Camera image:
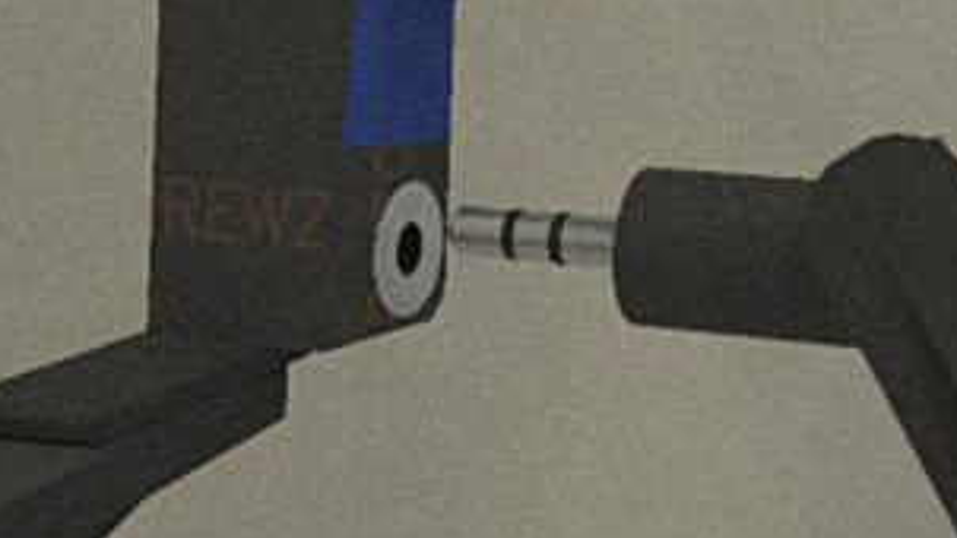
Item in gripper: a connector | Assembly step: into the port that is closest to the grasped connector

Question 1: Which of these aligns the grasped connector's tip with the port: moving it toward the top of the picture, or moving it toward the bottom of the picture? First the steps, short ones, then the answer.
Tip at (457, 229), port at (409, 248)
Gap along the axis ≈ 3.6 mm
Pushed straight in, it lands at (411, 225)
Its miss has a component of 23.6 px toward the top of the picture
Scale that way ≈ 14.64 px/mm
Offset = 23.6 / 14.64 = 1.6 mm
Answer: down
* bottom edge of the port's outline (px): (406, 276)
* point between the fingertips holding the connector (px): (892, 220)
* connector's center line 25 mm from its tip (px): (800, 259)
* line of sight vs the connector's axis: 62°
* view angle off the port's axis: 61°
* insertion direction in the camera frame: [-0.93, -0.02, 0.36]
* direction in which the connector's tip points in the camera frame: [-0.93, -0.02, 0.36]
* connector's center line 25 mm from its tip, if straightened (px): (800, 258)
